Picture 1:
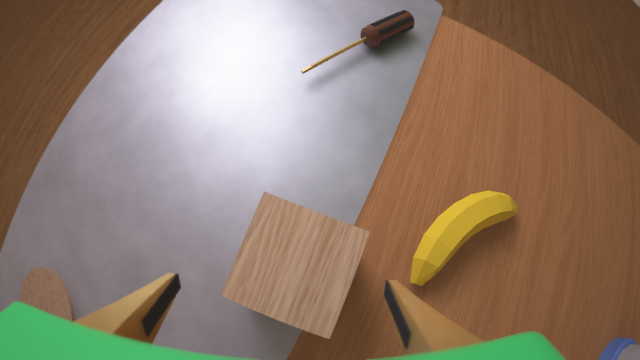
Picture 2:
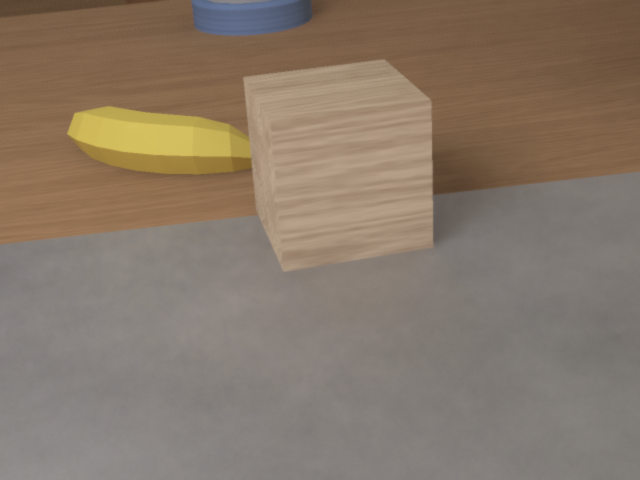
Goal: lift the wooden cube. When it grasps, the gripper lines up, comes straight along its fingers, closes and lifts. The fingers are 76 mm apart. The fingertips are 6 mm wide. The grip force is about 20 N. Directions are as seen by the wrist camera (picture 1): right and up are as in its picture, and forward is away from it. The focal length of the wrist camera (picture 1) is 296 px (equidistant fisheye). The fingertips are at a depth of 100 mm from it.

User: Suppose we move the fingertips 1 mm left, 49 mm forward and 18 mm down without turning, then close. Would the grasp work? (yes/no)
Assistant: yes

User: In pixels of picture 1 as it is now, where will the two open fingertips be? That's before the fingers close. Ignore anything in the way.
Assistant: [220, 283] and [361, 286]

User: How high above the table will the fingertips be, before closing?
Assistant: 51 mm

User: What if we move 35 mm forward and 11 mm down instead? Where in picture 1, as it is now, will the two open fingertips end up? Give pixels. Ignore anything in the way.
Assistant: [212, 279] and [368, 283]

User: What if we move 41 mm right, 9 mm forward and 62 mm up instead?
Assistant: [288, 113] and [475, 124]

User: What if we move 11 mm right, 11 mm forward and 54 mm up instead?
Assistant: [213, 137] and [407, 140]
